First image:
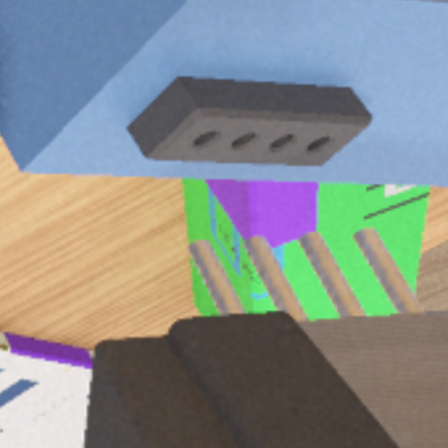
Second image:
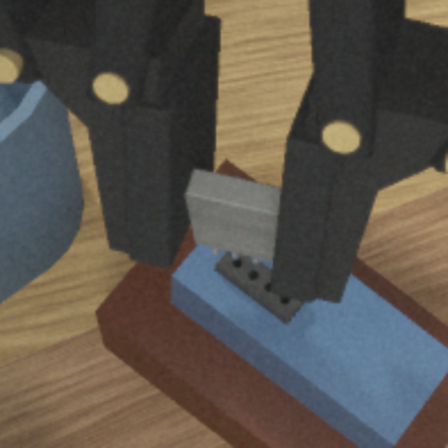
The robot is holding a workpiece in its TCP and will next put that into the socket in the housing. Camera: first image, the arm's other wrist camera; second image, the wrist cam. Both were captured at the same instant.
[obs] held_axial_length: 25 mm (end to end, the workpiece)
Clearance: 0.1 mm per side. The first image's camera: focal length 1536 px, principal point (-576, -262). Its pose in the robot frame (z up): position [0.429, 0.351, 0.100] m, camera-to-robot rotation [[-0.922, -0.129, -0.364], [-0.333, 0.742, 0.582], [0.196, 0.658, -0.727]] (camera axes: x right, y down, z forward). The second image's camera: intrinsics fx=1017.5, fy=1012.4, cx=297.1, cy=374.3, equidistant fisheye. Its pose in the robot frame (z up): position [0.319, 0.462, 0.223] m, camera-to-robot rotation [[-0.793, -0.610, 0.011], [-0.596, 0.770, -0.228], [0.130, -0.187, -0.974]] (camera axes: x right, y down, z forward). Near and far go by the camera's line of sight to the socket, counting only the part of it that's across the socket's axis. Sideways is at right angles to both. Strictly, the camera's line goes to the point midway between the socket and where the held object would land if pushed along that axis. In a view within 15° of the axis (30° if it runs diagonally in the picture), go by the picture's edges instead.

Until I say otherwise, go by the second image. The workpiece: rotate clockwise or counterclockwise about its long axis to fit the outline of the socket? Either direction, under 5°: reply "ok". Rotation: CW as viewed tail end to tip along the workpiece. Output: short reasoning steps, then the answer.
Across its tip, its midline runs from (212, 249) to (279, 265)
Matched to the socket, that would run from (218, 238) to (273, 277)
So it's rolled about 22° counterclockwise
Answer: Clockwise
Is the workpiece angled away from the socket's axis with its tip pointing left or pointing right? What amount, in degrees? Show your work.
Tip at (245, 257)
20 mm back along its center line: (240, 206)
If it were straight, that would be at (256, 217)
The difference has a component of 19.4 px left
At about 6.71 px/mm, that's 19.4 / 6.71 = 2.9 mm
Its tail end leans asin(2.9 / 20) = 8° that way, so its tip points right
Answer: Right, 8°
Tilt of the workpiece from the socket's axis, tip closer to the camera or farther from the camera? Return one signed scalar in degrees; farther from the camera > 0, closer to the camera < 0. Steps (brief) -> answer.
Tip at (245, 257)
20 mm back along its center line: (240, 206)
If it were straight, that would be at (256, 217)
The difference has a component of 6.9 px farther from the camera
At about 6.25 px/mm, that's 6.9 / 6.25 = 1.1 mm
Its tail end leans asin(1.1 / 20) = 3° that way, so its tip points closer to the camera
Answer: -3
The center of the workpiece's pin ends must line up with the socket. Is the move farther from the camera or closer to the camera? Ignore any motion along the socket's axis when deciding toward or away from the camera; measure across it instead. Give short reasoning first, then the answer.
The second image: tip at (245, 257), socket at (261, 280)
The first image: tip at (281, 239), socket at (264, 142)
Let g be the gap along the axis, d the offset away from the second image's camera, and s the offset to the right in the second image
s ≈ -3.7 mm
In the second image it looks 2.8 mm out along the axis: 0.29 g + 0.96 d + 0.03 s = 2.8
In the first image it looks 5.4 mm out along the axis: 0.92 g - 0.31 d + 0.22 s = 5.4
Solving: g = 7.1 mm, d = 0.9 mm
Answer: Closer
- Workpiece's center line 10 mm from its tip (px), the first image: (365, 392)
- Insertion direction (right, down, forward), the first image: [-0.20, -0.66, 0.73]
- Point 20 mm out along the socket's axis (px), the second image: (274, 245)
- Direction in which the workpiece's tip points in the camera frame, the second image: [-0.01, 0.28, 0.96]
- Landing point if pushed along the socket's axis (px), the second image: (242, 269)
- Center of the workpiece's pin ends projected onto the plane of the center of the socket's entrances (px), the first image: (218, 144)
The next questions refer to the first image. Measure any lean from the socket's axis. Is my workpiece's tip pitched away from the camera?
Yes.
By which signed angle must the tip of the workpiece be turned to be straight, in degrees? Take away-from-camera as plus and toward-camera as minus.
-7°
